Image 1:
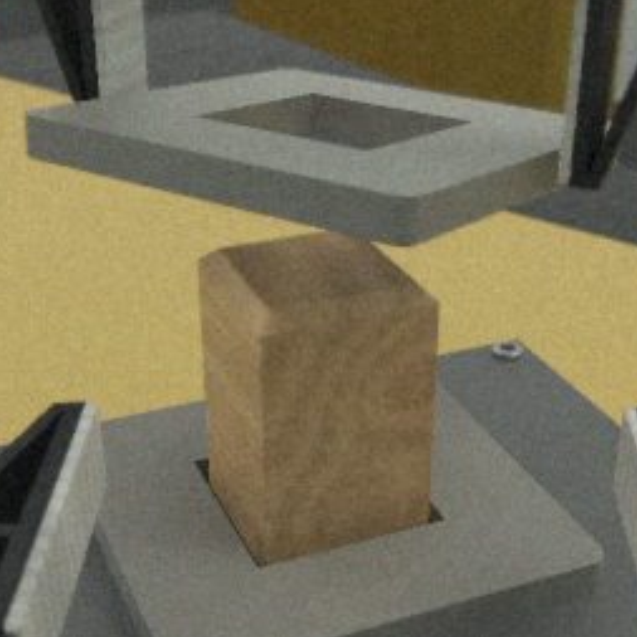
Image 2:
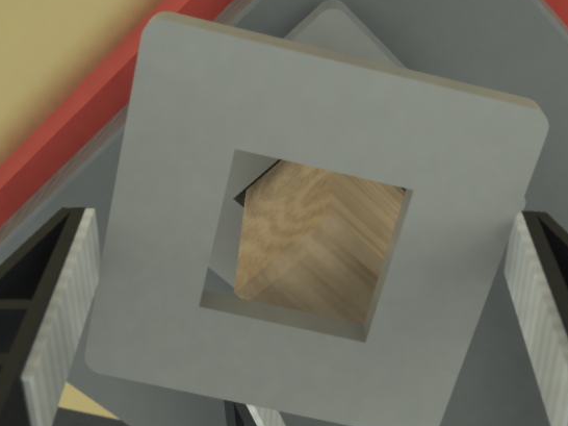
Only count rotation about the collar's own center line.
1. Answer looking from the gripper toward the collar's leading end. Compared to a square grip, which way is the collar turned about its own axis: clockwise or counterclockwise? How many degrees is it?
clockwise, 13°
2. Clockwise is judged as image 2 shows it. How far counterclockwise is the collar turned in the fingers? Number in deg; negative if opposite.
-13
